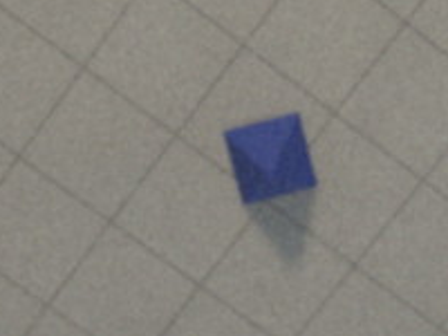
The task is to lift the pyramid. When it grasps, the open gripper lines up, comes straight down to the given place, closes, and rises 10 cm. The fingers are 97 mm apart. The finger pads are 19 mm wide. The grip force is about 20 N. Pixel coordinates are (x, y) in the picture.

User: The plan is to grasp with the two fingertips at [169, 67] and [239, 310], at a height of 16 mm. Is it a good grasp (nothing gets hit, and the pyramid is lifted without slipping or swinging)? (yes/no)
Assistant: no
